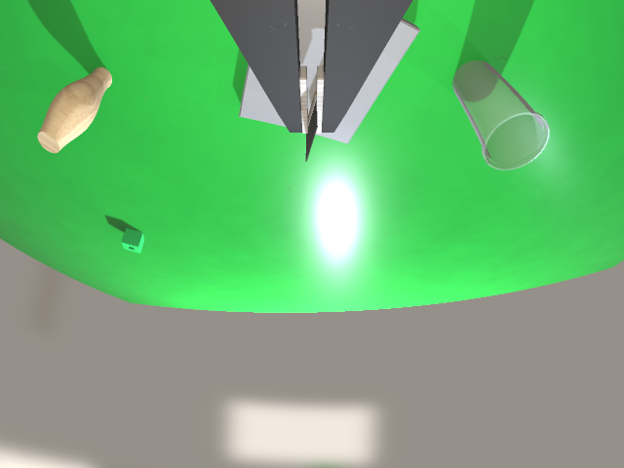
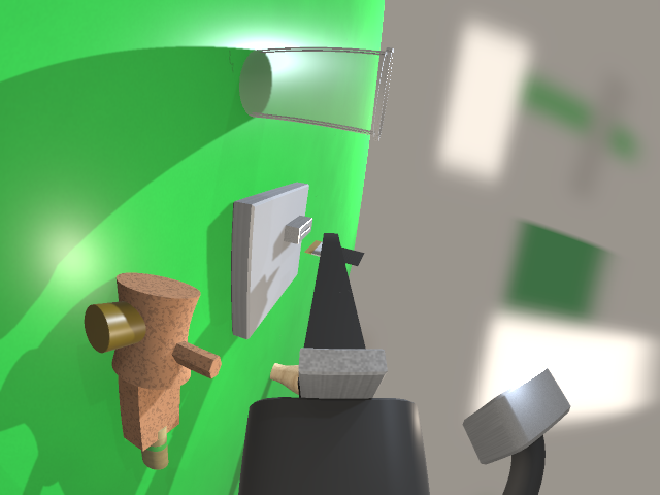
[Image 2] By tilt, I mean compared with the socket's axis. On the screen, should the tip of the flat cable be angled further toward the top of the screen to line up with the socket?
No
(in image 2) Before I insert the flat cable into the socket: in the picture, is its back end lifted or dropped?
Dropped
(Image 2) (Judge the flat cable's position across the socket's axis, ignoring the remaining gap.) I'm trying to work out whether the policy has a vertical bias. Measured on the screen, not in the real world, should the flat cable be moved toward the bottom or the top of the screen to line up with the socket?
Top
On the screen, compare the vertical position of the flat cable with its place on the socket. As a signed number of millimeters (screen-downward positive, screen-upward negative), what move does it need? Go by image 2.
-8.3 mm
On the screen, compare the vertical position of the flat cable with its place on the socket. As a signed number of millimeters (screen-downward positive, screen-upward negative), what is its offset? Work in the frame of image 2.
+8.3 mm
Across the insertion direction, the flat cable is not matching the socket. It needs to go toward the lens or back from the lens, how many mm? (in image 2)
Toward the lens, 2.7 mm.
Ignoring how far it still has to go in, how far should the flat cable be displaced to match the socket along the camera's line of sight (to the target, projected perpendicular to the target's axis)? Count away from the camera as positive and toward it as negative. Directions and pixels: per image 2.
-2.7 mm
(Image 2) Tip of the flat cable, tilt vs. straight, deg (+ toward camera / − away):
-5°
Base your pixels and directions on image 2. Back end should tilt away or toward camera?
away
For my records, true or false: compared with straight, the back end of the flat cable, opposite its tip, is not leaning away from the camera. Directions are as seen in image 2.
True
